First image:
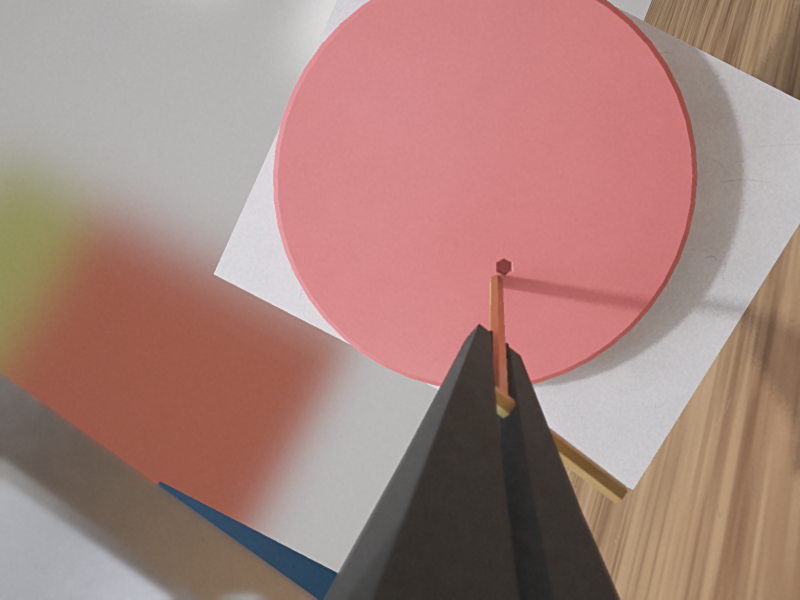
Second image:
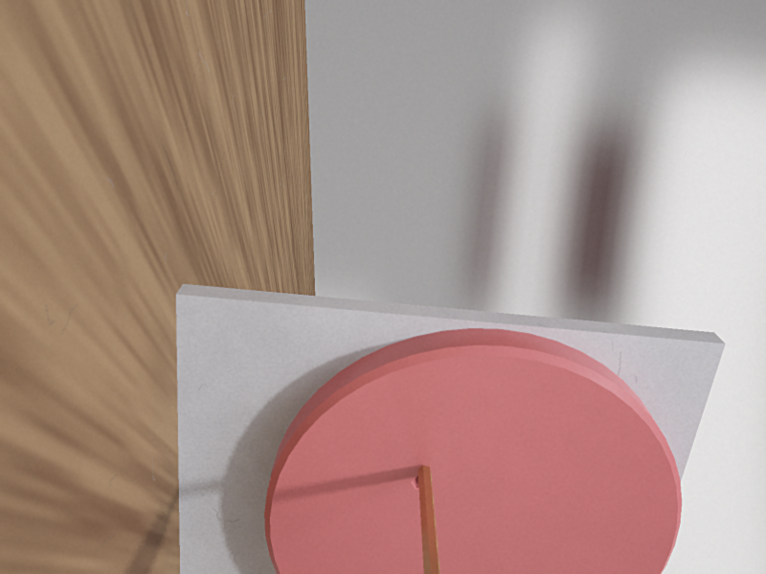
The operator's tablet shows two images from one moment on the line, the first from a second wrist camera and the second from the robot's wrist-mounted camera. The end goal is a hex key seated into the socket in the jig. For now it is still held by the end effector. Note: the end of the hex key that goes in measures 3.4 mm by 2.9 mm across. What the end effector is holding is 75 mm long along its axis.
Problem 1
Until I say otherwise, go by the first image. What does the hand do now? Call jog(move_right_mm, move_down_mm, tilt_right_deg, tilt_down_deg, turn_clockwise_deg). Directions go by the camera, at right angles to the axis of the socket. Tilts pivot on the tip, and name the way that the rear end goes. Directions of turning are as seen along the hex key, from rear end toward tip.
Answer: jog(2.0, -3.4, 1, -6, -11)
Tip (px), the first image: [496, 280]
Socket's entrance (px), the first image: [504, 267]
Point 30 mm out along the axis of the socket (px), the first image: [510, 286]
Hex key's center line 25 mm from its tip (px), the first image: [496, 310]
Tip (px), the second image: [424, 470]
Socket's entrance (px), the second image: [421, 482]
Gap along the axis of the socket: 0.3 mm
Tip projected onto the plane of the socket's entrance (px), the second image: [424, 469]
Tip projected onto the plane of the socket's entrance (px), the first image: [496, 280]
